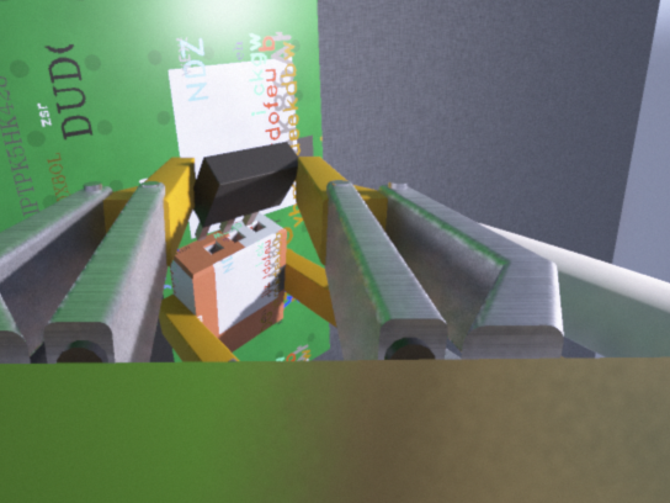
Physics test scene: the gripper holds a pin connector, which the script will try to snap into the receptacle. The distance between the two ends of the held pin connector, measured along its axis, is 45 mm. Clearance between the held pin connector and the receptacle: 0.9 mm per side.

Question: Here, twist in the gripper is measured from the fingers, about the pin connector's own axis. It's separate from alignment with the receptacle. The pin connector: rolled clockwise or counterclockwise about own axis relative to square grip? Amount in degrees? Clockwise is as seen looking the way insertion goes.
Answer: counterclockwise, 29°

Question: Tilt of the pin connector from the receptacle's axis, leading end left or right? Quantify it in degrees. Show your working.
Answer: Leading end at (224, 229)
30 mm back along its center line: (244, 186)
If it were straight, that would be at (221, 169)
The difference has a component of 22.0 px right
At about 2.53 px/mm, that's 22.0 / 2.53 = 8.7 mm
Its back end leans asin(8.7 / 30) = 17° that way, so its leading end points left
=> left, 17°

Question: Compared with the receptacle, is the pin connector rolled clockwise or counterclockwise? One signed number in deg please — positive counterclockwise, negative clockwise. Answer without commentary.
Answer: -6

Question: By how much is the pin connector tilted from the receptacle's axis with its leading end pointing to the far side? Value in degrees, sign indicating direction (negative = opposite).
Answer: 20

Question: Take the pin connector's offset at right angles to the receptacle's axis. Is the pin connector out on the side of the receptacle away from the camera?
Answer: No
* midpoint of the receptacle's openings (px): (235, 236)
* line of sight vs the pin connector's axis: 37°
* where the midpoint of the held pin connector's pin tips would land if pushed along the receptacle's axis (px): (224, 239)
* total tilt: 26°
